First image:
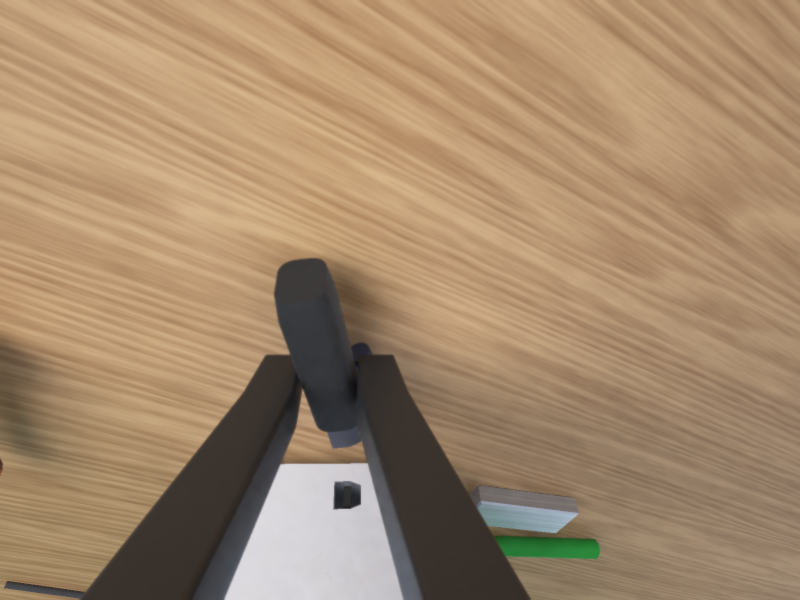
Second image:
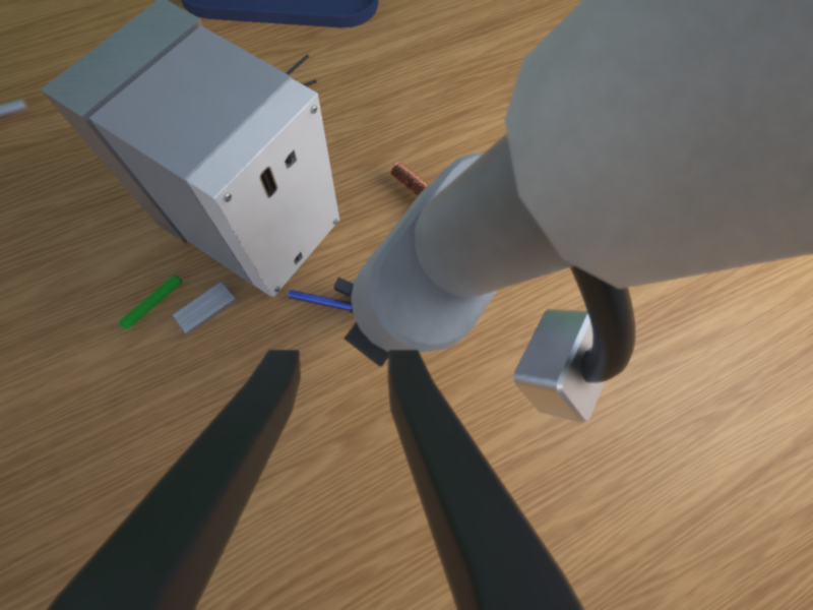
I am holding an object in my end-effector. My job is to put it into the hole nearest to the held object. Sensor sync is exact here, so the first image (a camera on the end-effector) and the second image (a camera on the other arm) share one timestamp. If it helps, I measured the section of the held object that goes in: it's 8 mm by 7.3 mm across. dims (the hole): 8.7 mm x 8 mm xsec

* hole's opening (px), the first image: [347, 494]
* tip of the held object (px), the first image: [347, 434]
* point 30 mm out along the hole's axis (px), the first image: [347, 439]
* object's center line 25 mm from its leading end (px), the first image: [329, 373]
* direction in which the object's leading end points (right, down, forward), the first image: [0.10, 0.71, 0.70]
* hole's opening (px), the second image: [298, 258]
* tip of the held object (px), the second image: [336, 283]
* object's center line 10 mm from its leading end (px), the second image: [350, 289]
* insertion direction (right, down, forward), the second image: [-0.83, -0.53, 0.18]
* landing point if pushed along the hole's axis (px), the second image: [298, 258]
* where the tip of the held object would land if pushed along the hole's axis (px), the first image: [347, 494]
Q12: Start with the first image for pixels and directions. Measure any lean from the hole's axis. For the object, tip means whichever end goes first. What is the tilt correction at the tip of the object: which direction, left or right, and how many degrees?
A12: Left, 9.3°
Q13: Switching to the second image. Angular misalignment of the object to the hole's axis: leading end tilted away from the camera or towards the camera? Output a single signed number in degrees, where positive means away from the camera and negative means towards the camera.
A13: -2.4
